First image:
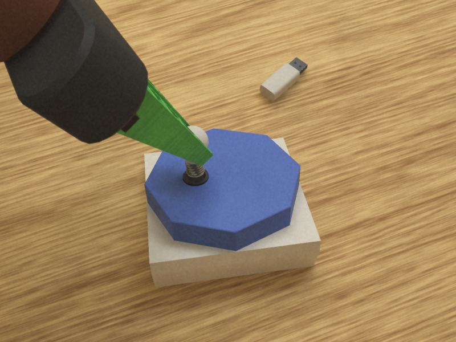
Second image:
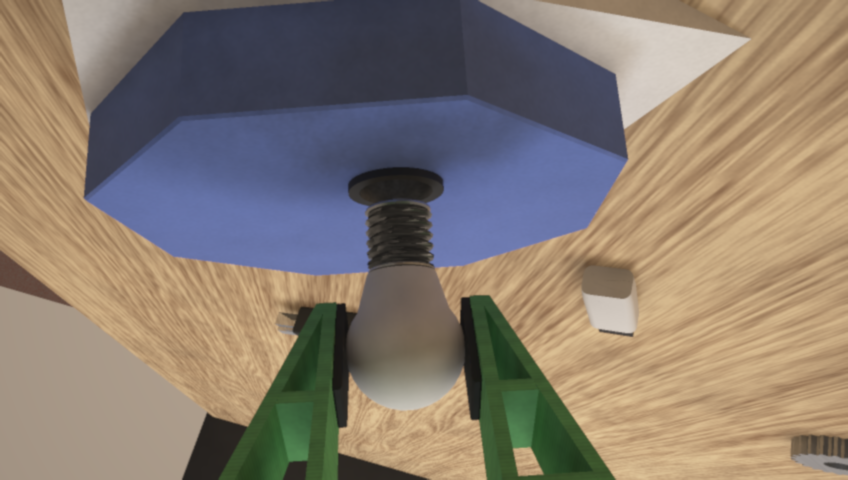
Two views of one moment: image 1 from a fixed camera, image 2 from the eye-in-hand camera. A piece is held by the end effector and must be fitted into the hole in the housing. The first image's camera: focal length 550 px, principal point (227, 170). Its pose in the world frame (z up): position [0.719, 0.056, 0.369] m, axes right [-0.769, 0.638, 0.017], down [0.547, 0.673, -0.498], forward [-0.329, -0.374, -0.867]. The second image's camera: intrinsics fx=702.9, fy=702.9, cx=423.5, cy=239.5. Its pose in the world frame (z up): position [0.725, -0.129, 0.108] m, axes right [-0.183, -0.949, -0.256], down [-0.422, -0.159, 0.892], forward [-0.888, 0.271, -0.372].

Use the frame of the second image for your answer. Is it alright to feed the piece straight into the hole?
Yes. It's lined up and straight, so slide it straight in.
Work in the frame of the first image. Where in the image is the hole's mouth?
(195, 175)
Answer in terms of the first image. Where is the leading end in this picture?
(195, 172)
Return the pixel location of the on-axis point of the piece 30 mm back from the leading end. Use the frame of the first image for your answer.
(191, 135)
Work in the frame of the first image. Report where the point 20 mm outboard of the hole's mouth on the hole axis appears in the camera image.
(193, 151)
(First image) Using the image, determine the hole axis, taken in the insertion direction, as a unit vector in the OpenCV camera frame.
[0.03, 0.75, 0.66]
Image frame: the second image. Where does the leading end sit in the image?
(398, 208)
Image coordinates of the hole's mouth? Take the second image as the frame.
(396, 192)
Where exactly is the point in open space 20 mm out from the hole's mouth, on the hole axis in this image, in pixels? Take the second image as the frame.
(401, 303)
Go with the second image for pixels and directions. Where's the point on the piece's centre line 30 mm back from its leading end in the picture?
(407, 380)
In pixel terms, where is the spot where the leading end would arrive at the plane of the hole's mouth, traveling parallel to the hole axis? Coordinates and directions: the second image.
(397, 193)
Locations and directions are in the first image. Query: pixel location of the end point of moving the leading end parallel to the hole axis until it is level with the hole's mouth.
(195, 175)
